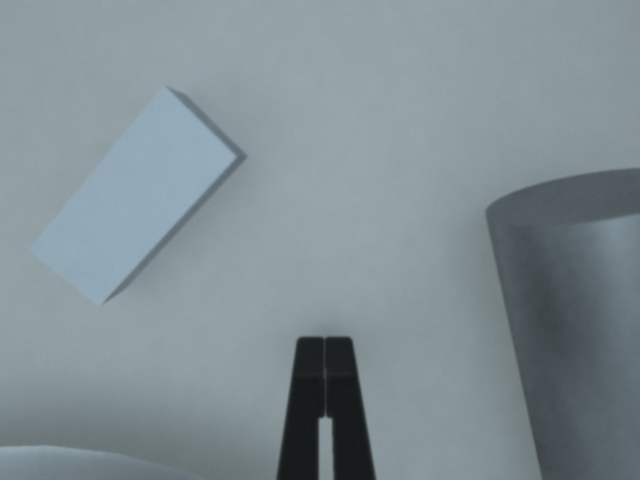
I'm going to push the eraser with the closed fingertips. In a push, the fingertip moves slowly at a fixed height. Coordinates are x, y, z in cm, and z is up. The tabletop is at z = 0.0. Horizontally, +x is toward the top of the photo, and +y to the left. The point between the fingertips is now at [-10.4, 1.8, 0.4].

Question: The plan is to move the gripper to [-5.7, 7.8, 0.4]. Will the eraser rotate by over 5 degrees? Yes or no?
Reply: Yes

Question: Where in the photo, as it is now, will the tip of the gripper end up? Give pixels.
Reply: [116, 214]

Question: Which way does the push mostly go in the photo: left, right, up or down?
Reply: left

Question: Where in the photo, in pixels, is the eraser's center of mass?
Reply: [141, 201]

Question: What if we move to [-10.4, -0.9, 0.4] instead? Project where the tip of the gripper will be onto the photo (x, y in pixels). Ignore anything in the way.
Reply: [411, 358]

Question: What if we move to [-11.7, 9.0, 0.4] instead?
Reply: [108, 391]
